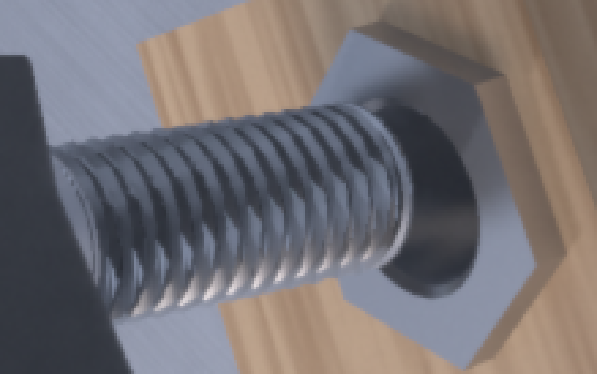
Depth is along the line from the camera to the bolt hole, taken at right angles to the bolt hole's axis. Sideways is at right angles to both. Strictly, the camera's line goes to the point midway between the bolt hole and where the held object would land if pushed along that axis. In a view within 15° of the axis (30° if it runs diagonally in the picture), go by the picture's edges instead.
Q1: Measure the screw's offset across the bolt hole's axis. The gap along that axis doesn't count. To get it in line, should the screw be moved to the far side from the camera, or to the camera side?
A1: To the camera side, 5 mm.
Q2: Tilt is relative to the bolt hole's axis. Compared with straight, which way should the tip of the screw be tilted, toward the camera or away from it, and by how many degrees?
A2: Toward the camera, 5°
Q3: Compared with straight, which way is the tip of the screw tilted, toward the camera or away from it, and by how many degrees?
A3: Away from the camera, 5°
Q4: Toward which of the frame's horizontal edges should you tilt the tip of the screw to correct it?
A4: Toward the top edge
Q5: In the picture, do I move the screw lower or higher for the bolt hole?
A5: Move it lower in the picture.
